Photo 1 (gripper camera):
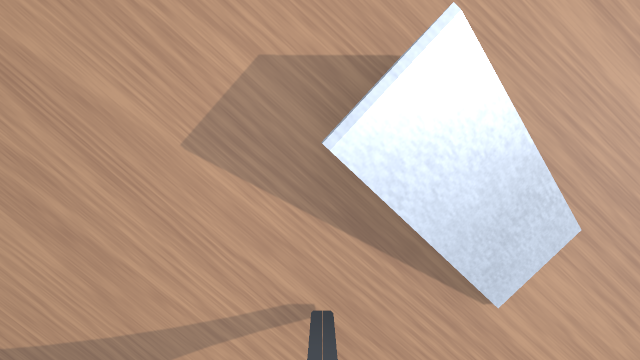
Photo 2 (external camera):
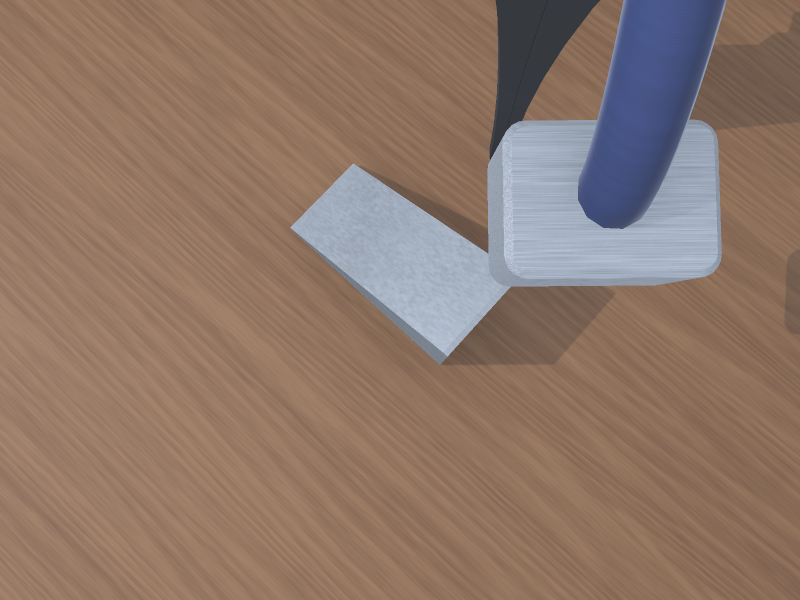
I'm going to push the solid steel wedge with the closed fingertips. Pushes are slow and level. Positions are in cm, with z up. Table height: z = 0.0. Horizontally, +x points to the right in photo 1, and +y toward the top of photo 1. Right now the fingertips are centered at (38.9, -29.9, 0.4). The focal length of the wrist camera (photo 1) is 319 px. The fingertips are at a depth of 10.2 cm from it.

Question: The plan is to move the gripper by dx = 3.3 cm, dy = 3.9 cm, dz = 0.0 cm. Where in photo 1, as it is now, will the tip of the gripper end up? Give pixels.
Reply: (431, 196)

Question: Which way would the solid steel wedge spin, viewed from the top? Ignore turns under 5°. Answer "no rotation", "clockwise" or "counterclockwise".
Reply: counterclockwise

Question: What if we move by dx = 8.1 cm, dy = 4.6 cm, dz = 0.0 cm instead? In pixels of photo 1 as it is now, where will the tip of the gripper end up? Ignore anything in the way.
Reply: (590, 172)
